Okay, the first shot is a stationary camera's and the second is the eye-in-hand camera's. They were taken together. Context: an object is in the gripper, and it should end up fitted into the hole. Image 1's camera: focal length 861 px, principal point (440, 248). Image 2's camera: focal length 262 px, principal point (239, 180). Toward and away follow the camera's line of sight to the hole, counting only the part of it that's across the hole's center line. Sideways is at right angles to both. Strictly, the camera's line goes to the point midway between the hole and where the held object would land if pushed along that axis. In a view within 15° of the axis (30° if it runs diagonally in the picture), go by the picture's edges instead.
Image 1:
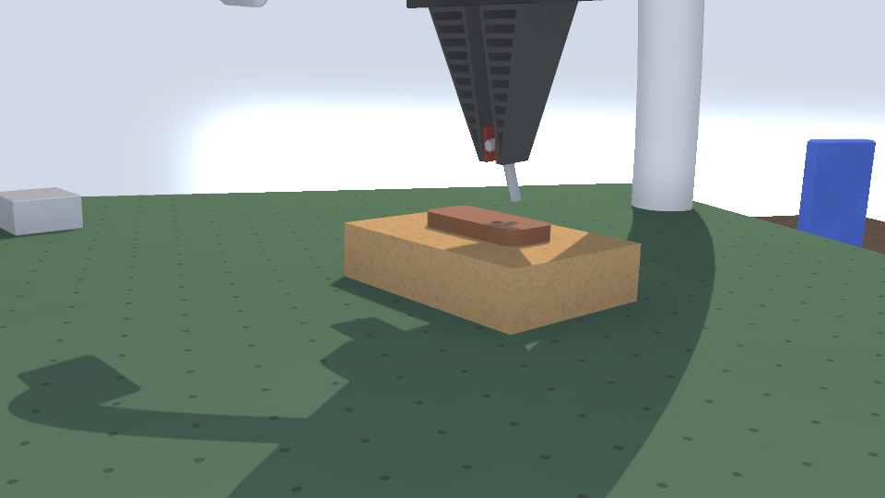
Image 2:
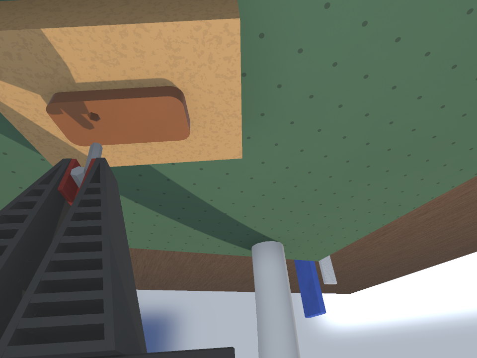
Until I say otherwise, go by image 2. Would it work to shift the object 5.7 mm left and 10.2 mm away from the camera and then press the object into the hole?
Not yet. That move goes the wrong way. Tilt the object's tail end 3° left and 13° away from the camera, pivoting on its leading end. Twist it 3° counterclockwise, as seen from its tail end. Shift the object 5.7 mm left and 10.2 mm toward the camera. Then guide it straight in.

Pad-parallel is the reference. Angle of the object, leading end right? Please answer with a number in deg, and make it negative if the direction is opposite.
-10

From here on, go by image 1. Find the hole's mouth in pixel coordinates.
(497, 222)

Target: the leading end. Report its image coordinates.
(515, 201)

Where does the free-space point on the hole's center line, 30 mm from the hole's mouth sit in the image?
(499, 163)

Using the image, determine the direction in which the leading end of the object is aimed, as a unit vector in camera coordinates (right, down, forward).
[0.21, 0.96, 0.18]

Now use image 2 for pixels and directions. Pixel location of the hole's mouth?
(93, 117)

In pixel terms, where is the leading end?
(96, 146)

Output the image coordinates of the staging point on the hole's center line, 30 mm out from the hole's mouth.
(77, 161)

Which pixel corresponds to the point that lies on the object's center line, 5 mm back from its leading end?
(95, 152)

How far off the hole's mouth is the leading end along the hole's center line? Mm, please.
9.8 mm

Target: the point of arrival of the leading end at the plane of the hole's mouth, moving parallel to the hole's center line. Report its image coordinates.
(101, 133)

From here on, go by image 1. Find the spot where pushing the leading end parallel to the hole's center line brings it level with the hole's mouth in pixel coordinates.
(515, 220)

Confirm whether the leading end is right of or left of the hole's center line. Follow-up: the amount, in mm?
right, 9.2 mm

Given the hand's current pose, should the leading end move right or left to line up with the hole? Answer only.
left
